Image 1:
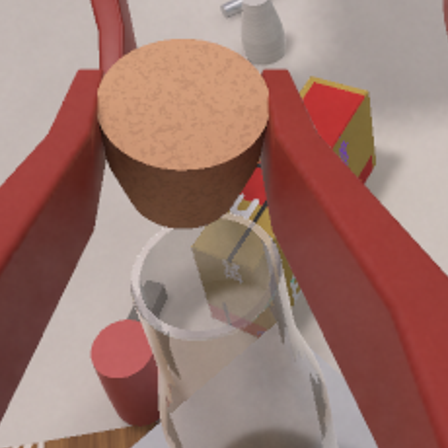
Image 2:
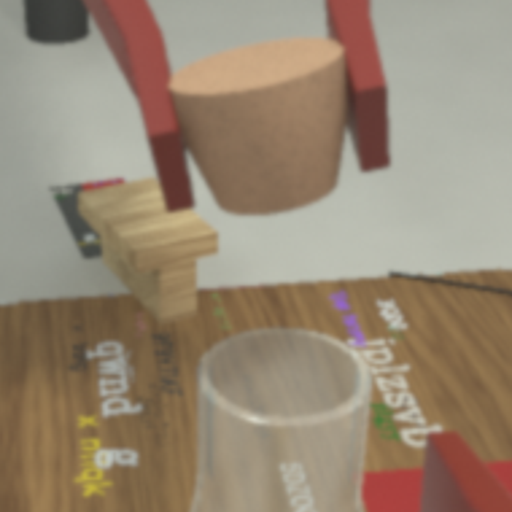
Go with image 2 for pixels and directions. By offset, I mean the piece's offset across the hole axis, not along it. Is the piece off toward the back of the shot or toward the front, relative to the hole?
Toward the back
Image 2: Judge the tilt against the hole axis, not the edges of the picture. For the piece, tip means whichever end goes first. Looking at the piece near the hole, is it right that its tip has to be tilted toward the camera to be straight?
No
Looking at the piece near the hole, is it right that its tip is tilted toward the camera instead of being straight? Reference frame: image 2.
Yes
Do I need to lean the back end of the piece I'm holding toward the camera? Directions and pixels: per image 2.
Yes.
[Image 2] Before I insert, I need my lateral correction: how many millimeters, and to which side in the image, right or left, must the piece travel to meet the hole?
3.1 mm, right
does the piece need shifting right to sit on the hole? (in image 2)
yes
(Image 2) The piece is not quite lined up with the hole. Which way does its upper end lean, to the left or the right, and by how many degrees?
To the left, 12°
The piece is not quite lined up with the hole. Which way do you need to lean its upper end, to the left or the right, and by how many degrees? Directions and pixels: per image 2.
To the right, 12°
